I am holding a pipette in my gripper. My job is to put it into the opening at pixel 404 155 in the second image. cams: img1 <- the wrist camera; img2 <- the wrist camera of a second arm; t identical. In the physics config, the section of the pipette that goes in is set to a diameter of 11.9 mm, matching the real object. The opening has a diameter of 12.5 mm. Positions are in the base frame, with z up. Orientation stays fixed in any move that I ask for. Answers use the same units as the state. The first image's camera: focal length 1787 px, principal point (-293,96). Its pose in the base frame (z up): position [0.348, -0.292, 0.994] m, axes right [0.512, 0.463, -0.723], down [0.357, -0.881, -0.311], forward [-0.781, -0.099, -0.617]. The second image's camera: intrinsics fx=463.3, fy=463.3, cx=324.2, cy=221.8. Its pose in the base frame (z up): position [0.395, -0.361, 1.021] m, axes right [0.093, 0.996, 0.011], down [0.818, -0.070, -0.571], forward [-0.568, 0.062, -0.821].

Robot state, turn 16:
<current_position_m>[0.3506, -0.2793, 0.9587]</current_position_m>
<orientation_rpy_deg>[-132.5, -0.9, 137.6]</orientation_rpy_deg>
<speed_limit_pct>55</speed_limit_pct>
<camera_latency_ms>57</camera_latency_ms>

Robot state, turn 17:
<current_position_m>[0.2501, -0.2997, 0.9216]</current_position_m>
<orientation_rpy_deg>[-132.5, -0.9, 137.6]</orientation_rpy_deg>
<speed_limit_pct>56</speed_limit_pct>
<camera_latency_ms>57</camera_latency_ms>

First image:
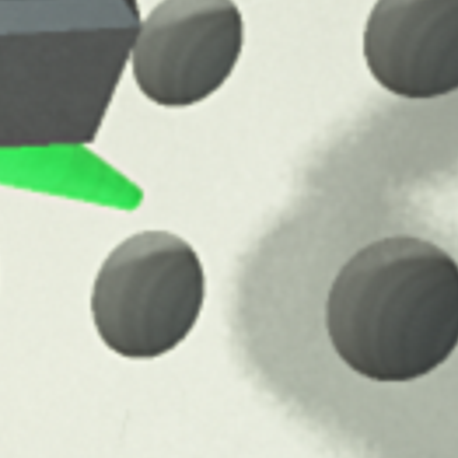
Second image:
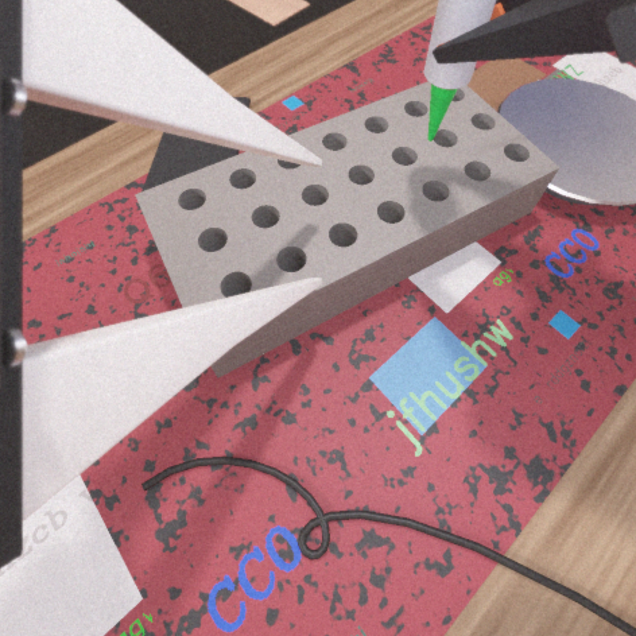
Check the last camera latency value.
57 ms
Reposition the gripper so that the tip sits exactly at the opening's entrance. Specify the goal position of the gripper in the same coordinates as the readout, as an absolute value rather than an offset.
[0.2438, -0.3077, 0.9047]
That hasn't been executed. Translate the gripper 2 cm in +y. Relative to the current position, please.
[0.0000, 0.0200, 0.0000]
